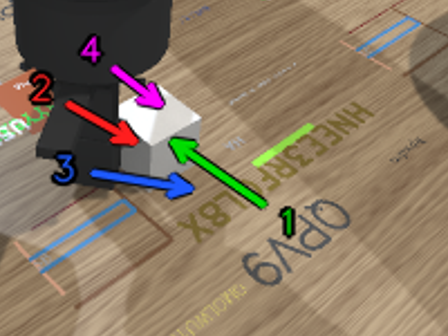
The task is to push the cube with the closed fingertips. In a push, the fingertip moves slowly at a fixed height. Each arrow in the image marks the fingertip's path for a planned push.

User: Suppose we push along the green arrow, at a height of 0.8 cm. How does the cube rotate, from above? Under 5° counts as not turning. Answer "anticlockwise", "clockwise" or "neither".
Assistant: anticlockwise
